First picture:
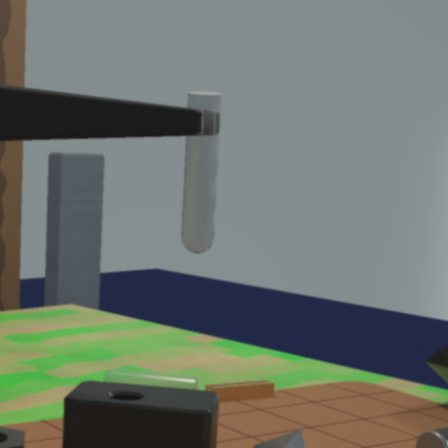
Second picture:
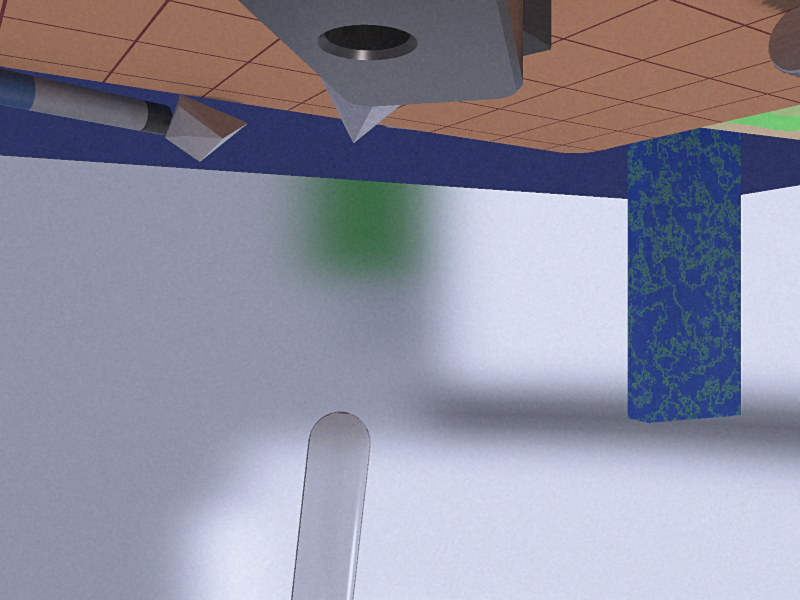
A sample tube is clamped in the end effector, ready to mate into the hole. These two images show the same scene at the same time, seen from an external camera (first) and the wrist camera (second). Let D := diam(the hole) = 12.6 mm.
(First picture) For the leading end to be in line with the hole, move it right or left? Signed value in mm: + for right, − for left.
-24.0
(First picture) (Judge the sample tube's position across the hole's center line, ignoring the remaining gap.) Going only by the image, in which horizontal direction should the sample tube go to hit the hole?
Leftward
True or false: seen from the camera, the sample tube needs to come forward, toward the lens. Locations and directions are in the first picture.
False
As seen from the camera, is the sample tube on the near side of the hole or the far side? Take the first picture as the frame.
near
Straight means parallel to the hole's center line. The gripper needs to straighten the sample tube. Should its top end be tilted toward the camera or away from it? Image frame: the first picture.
away
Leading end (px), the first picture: (196, 252)
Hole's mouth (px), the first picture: (125, 395)
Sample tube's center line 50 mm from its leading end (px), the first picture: (204, 112)
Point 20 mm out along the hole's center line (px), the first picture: (127, 345)
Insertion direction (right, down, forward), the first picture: [-0.05, 0.98, 0.20]
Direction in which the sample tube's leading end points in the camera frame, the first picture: [-0.04, 0.95, 0.32]
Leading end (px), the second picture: (343, 412)
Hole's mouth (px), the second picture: (367, 43)
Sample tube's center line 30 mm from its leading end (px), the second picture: (325, 570)
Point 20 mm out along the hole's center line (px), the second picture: (367, 179)
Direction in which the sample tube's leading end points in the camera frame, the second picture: [0.11, -0.99, -0.04]
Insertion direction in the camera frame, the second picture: [0.00, -1.00, 0.00]
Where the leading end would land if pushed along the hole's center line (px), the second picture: (343, 97)
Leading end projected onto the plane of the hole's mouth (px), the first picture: (188, 409)
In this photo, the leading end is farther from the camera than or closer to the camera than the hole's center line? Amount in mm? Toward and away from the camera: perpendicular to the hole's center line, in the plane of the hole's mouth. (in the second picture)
Farther, 28.4 mm
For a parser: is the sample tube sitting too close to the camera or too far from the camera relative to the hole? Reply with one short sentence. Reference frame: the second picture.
It is too far from the camera.
